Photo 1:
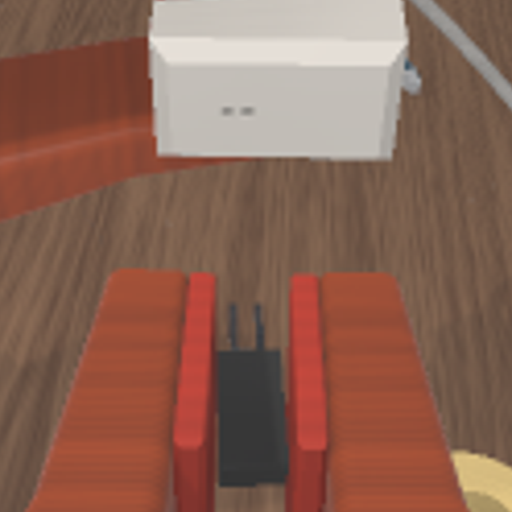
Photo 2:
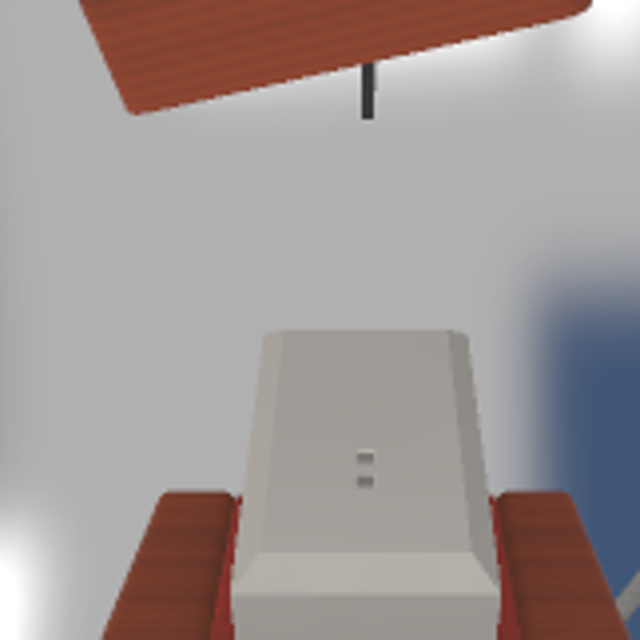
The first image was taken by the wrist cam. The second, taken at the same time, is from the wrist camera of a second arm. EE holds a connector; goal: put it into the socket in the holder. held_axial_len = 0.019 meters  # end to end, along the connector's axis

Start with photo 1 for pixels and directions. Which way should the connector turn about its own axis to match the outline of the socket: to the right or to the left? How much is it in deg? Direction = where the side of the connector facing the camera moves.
Hard to tell from this view: somewhere between 5° left and 26° right. I'd look again from closer, or from another side.
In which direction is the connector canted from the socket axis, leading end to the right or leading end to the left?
Left
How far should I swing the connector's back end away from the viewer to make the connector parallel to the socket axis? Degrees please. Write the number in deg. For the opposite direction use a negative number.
0
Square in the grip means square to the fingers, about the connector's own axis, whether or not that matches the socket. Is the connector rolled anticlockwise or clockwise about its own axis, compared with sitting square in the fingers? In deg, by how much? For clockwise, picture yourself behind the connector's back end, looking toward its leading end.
Unclear from this view: probably between 10° clockwise and 21° anticlockwise. I'd look again from closer, or from another side.
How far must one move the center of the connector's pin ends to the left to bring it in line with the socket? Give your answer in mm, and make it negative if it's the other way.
+1.5
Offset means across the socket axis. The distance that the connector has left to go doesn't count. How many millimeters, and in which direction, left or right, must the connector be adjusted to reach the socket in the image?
1.5 mm, left
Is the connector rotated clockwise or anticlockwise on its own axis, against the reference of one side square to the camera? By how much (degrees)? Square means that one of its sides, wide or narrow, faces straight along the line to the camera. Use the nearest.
Can't tell exactly from this view: somewhere between 18° clockwise and 30° anticlockwise. A closer look or another angle would help.
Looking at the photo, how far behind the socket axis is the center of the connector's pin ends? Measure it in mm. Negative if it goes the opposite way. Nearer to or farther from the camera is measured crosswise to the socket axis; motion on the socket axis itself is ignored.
+0.1
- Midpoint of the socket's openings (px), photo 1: (237, 112)
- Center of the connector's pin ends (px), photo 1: (245, 306)
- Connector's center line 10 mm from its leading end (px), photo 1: (249, 392)
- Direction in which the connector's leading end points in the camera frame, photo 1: [-0.05, -0.66, 0.75]
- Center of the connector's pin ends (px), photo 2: (368, 109)
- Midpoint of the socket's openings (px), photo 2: (365, 468)
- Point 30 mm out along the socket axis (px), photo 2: (365, 106)
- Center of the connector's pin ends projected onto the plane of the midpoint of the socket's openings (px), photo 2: (367, 454)
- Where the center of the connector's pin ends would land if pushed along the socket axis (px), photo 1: (249, 113)
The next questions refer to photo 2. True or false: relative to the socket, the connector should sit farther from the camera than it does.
False
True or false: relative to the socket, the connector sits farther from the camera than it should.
True
